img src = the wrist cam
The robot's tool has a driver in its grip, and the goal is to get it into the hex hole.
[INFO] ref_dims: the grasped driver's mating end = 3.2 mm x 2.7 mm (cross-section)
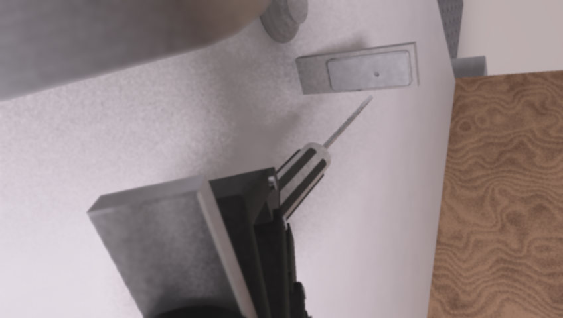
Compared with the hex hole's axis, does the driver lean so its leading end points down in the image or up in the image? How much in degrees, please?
Down, 1°
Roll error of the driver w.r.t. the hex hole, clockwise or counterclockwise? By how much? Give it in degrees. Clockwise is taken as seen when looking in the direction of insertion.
Can't tell exactly from this view: probably between 7° clockwise and 47° counterclockwise. A closer look or another angle would help.
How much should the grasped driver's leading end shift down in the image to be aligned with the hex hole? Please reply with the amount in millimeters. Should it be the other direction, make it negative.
-8.8
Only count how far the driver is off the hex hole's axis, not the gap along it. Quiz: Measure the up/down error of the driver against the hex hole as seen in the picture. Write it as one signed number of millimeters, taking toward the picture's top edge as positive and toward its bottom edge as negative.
-8.8 mm
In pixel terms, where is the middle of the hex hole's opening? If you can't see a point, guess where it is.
[376, 74]
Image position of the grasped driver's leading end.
[371, 97]
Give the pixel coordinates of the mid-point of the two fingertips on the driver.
[266, 209]
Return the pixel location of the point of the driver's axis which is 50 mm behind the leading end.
[343, 127]
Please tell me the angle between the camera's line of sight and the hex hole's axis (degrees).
25°
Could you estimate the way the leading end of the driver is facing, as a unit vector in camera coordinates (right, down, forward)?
[0.50, -0.47, 0.73]
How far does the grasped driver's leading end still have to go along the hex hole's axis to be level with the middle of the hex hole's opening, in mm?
19.3 mm
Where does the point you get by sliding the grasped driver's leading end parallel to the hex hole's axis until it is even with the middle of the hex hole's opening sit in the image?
[379, 87]
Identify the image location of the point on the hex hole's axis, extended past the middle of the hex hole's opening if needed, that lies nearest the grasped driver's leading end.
[367, 83]
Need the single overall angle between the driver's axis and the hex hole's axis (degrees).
1°
